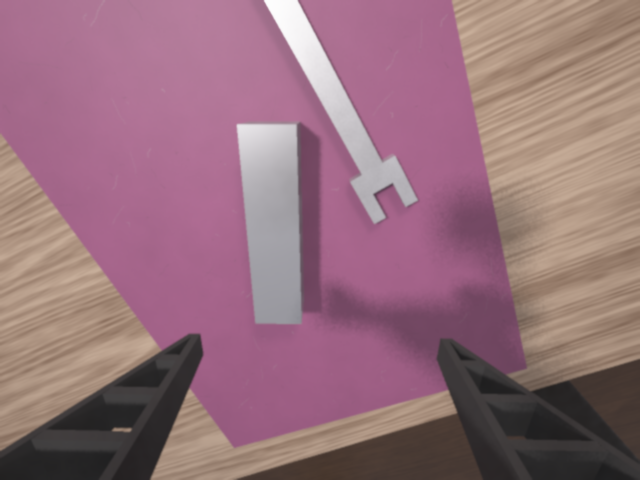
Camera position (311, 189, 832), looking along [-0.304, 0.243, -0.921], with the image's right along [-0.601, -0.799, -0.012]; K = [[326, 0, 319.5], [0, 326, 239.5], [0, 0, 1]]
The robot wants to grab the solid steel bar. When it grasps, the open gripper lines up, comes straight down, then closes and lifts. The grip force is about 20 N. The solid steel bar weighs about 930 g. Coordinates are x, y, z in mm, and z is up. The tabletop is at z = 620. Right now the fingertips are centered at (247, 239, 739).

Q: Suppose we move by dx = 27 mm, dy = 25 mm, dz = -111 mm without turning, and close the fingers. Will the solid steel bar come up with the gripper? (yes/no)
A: yes

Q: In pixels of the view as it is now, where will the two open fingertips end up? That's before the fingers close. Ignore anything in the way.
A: (203, 221) and (331, 223)
